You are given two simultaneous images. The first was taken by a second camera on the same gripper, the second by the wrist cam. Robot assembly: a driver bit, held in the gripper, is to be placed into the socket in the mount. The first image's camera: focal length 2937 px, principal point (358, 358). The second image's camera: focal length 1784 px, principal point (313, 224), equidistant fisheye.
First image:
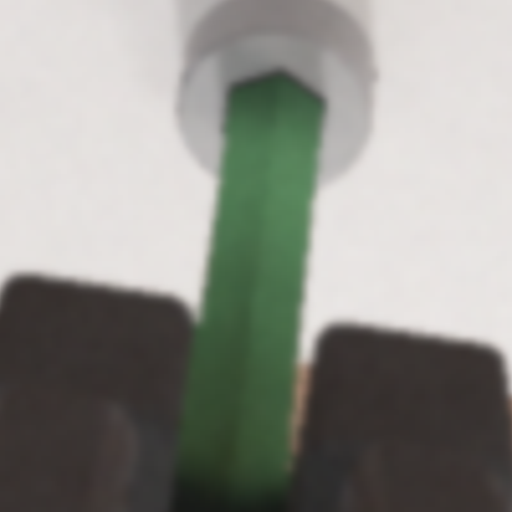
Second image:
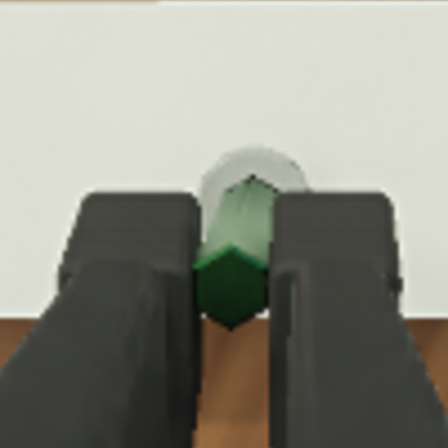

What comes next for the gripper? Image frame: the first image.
It's lined up and straight, so slide it straight in.
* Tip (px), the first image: (274, 118)
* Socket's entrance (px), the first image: (274, 117)
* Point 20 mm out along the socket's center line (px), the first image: (248, 325)
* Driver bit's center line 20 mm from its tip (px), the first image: (248, 326)
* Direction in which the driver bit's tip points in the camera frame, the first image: [0.04, -0.58, 0.82]
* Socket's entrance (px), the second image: (252, 209)
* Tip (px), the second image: (252, 209)
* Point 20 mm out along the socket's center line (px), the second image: (244, 238)
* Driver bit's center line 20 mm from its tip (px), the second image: (244, 238)
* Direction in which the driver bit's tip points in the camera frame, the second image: [0.00, -0.12, 0.99]
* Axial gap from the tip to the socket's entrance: 0.2 mm
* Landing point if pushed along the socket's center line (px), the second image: (252, 209)
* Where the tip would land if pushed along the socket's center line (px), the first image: (274, 117)
